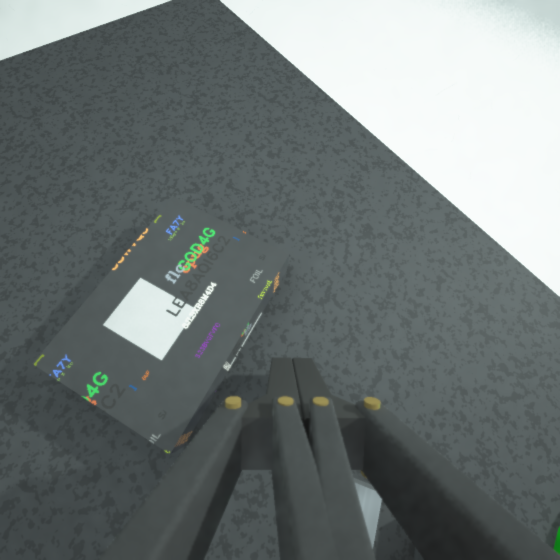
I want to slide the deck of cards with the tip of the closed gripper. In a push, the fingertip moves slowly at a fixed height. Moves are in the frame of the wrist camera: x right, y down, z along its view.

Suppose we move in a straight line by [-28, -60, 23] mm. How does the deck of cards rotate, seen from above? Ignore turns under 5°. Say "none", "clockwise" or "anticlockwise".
anticlockwise
